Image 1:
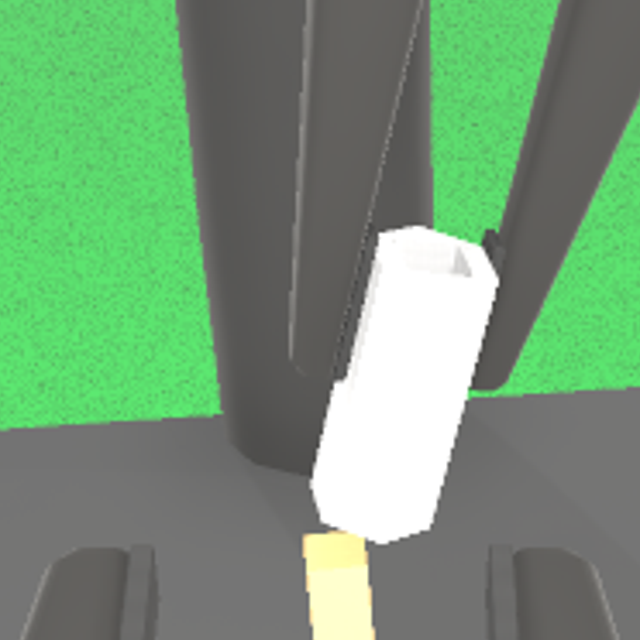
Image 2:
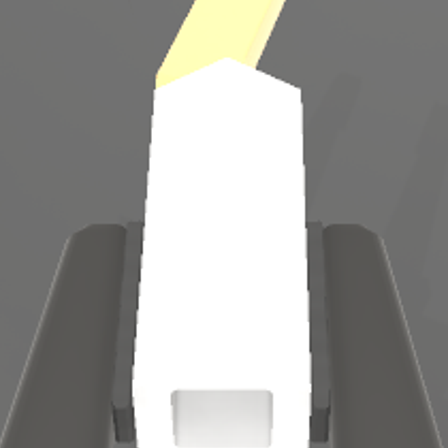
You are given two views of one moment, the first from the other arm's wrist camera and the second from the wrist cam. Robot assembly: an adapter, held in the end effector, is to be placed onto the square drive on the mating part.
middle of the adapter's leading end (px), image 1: (369, 508)
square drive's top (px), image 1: (335, 550)
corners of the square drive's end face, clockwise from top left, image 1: (303, 535), (362, 529), (367, 565), (306, 571)
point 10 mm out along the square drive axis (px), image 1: (327, 473)
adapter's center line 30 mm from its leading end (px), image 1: (433, 258)
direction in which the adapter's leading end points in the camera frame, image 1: [-0.21, 0.82, 0.54]
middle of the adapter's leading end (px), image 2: (228, 118)
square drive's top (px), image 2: (189, 109)
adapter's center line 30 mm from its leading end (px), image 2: (222, 417)
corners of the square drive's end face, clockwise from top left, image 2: (156, 71), (228, 92), (221, 145), (152, 125)
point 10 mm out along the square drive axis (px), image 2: (151, 188)
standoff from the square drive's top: 2.9 mm
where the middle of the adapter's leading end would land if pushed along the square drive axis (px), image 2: (238, 96)
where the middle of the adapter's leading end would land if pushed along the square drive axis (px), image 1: (371, 530)
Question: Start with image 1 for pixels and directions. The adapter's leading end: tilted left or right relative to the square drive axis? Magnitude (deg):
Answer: left, 16 degrees
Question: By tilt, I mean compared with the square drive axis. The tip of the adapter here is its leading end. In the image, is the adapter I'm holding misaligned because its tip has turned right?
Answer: No
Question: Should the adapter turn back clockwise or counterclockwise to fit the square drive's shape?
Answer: clockwise
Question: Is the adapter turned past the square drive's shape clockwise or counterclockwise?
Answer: counterclockwise
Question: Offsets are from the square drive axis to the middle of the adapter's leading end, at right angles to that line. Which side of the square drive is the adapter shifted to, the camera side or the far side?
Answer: The far side, 3.0 mm.
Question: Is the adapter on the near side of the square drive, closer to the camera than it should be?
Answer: No
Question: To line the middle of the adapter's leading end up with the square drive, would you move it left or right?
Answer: left
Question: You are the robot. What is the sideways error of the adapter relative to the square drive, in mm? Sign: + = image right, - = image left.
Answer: +4.0 mm
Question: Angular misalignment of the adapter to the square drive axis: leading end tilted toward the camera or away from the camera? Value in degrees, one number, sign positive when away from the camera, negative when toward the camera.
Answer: -2
